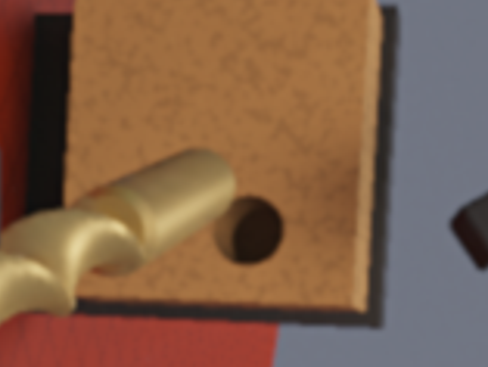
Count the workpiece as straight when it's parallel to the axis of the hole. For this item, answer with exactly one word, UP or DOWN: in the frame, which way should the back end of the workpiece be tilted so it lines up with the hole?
UP
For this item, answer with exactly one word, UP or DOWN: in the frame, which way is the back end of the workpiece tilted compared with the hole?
DOWN
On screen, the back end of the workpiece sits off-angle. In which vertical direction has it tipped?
Down
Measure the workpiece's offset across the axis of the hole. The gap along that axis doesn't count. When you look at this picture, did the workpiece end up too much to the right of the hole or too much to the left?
right
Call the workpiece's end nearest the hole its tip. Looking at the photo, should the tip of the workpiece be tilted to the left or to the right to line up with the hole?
To the left.
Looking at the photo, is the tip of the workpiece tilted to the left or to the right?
To the right.
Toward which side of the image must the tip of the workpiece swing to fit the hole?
Left
